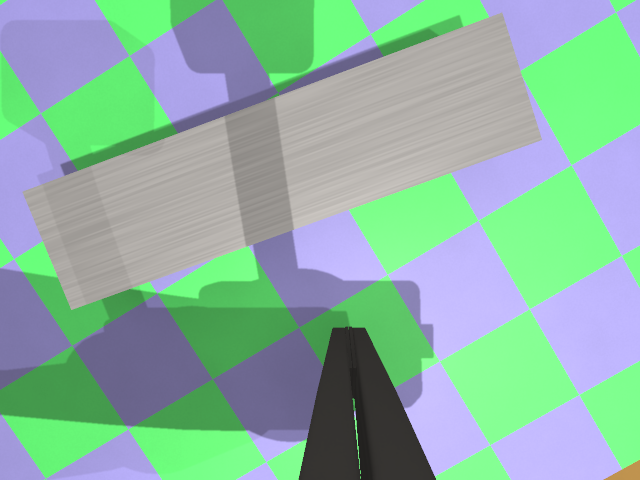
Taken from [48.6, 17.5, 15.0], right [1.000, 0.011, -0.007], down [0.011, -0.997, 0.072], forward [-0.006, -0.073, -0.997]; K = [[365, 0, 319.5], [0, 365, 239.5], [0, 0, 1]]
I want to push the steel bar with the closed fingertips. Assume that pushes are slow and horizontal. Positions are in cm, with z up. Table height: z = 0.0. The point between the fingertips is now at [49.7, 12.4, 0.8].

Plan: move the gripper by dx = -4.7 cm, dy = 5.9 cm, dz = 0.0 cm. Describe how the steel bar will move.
It slides, and turns clockwise by about 20° (seen from above).
